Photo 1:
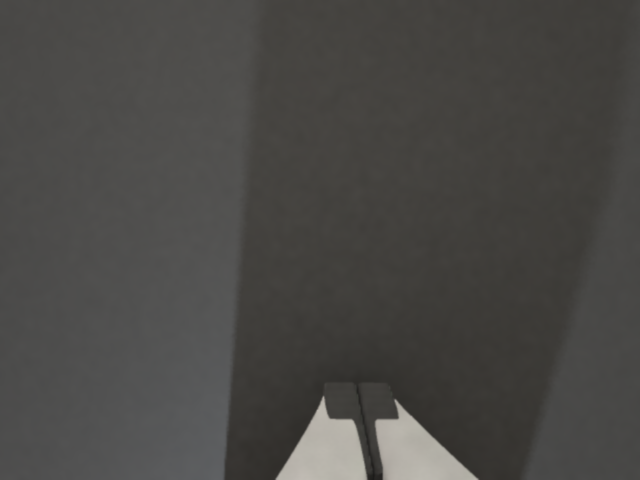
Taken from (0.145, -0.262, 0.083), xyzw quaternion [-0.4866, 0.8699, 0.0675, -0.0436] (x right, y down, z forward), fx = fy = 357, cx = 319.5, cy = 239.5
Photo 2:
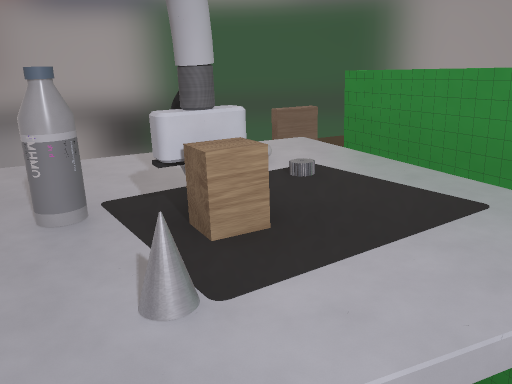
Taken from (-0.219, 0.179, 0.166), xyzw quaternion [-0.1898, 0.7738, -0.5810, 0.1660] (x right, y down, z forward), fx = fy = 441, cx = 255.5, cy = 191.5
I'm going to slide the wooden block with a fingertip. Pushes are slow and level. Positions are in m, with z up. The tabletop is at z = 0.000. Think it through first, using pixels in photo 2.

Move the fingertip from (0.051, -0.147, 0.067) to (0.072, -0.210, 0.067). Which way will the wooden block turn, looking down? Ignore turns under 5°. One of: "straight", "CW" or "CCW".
Center of mass: (226, 185)
Path: (180, 178) to (201, 163)
Looking along the push, its line passes 0.032 m left of the center of mass.
Pushing on the left turns it clockwise.
Answer: CW
